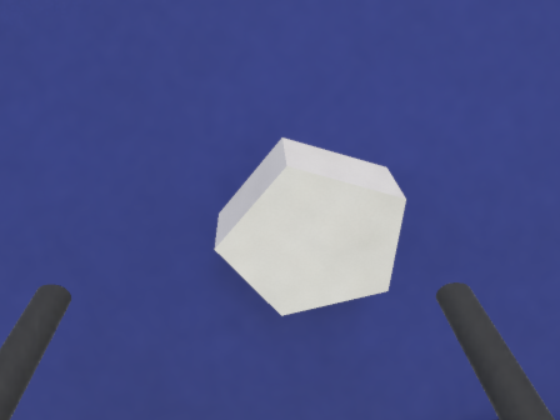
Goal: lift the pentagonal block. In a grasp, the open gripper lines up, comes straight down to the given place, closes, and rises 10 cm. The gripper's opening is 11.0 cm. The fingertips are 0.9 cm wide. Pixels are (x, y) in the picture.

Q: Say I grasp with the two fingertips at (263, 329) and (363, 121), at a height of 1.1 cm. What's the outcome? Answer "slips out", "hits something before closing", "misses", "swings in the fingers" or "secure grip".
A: secure grip
